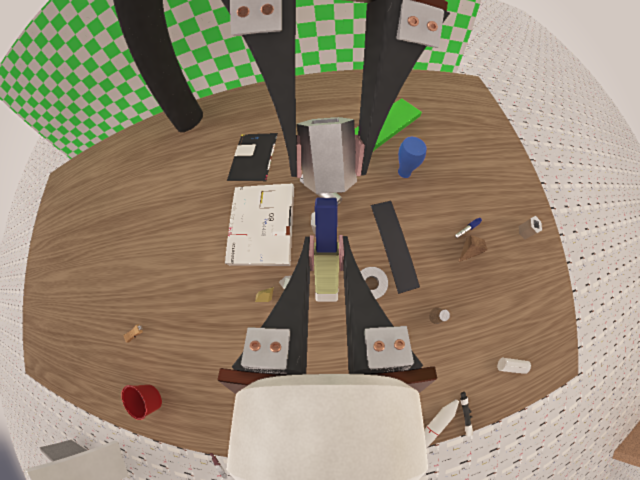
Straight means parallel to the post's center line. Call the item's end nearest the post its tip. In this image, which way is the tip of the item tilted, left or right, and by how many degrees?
Right, 4 degrees
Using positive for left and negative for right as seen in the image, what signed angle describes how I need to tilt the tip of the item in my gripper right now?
4°
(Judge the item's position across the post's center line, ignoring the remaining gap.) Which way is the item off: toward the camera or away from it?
Toward the camera, 5.1 mm.
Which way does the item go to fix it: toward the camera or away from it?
Away from the camera, 5.1 mm.
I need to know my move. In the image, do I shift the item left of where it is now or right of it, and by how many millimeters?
Left of it, 2.4 mm
